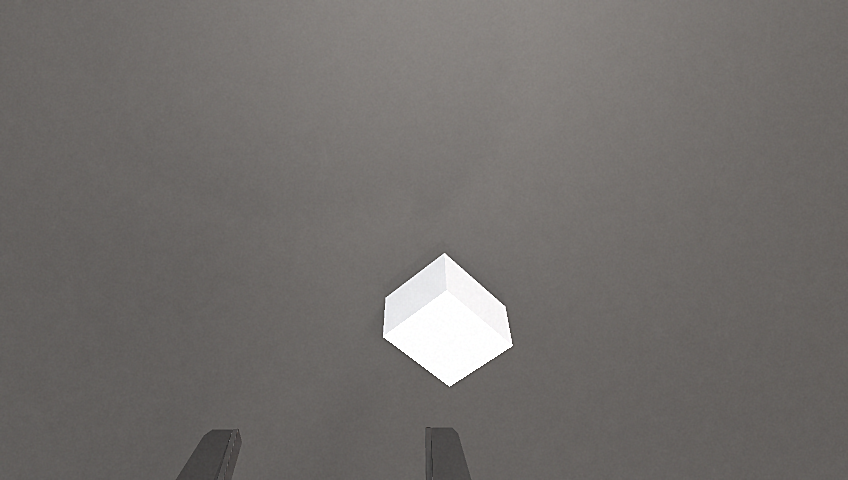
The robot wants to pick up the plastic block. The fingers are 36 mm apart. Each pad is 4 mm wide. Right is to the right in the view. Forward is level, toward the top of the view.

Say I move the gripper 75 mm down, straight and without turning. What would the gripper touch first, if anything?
The plastic block
